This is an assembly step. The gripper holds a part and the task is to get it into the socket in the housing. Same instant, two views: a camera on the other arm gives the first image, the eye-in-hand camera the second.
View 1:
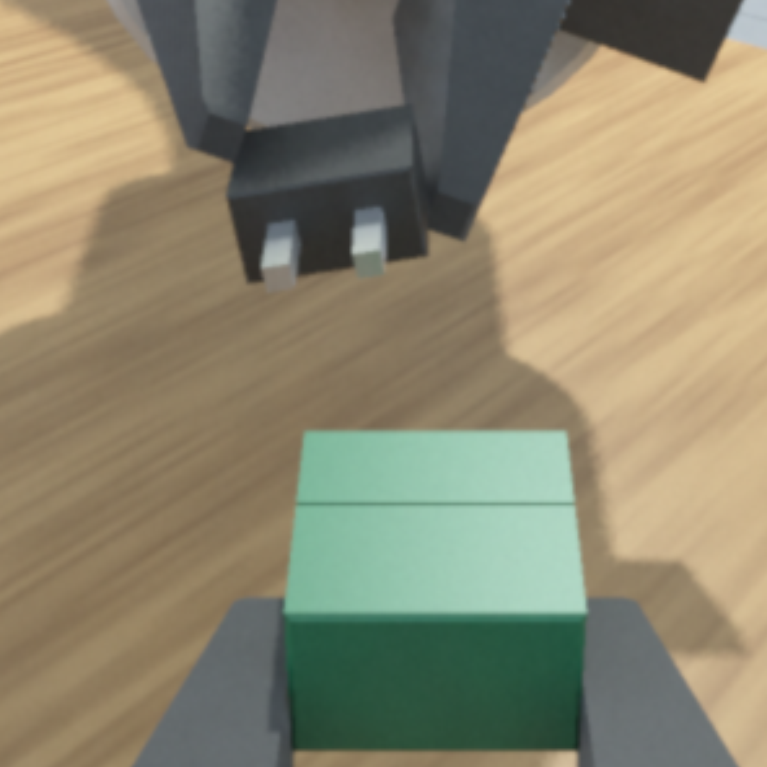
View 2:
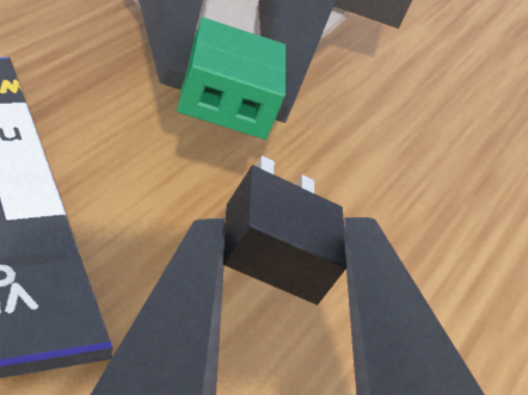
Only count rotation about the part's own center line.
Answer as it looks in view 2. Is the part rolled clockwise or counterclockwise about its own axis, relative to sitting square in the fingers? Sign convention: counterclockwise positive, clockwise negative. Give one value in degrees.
-30
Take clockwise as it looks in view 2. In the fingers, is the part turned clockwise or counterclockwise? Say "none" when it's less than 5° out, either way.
clockwise
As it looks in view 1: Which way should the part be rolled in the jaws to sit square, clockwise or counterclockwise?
clockwise
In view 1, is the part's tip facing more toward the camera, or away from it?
toward
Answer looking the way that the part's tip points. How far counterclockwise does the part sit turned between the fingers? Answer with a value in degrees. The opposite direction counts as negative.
-30
